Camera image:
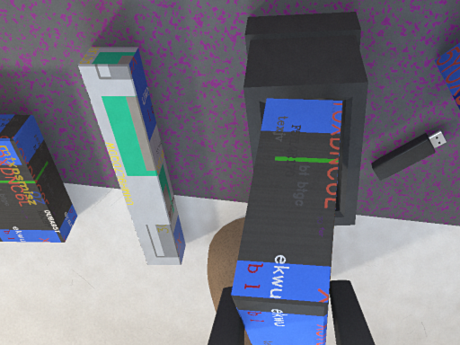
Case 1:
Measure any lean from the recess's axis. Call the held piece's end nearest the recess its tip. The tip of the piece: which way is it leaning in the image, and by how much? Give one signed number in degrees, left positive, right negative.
-7°
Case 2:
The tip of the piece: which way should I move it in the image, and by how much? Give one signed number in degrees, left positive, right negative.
7°
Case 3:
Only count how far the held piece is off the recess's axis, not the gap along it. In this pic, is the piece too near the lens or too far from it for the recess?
Too near
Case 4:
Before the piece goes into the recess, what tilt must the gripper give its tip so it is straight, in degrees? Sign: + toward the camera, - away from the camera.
-14°
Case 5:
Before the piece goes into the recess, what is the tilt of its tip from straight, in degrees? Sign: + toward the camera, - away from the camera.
+14°
